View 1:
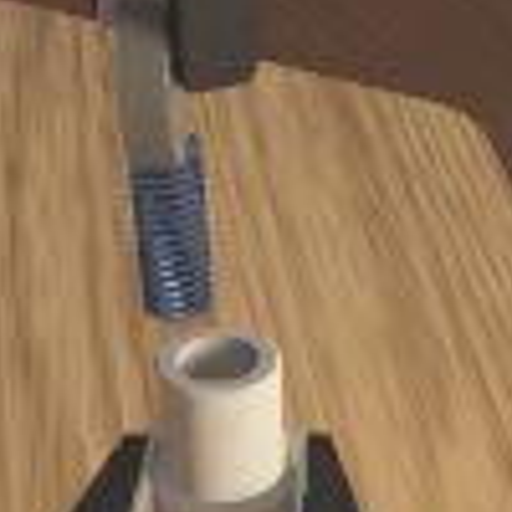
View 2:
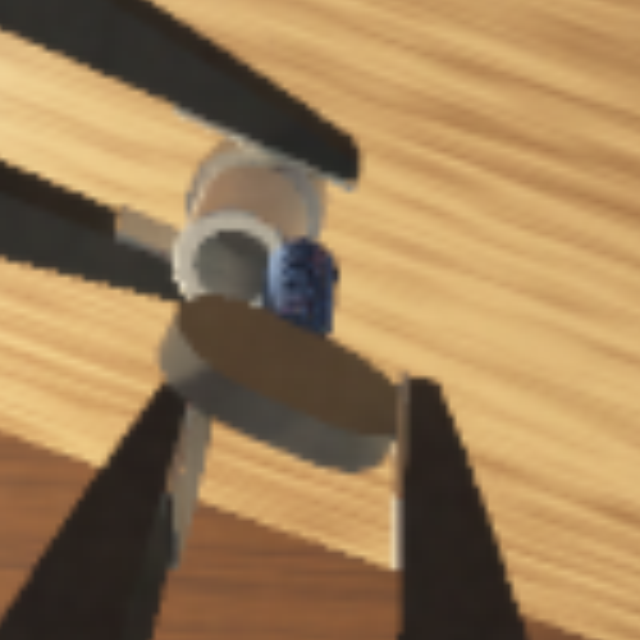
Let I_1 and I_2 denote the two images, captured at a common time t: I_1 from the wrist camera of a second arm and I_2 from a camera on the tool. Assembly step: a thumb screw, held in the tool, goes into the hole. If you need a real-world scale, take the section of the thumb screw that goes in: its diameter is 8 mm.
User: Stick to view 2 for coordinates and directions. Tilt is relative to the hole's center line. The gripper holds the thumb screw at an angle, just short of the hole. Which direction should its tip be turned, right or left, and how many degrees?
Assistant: Right, 2 degrees

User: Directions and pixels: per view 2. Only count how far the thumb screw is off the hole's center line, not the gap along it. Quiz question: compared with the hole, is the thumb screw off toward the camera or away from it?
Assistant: Toward it

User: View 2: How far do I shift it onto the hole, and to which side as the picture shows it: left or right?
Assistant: 7.4 mm to the left

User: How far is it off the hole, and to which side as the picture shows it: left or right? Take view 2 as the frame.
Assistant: 7.4 mm to the right
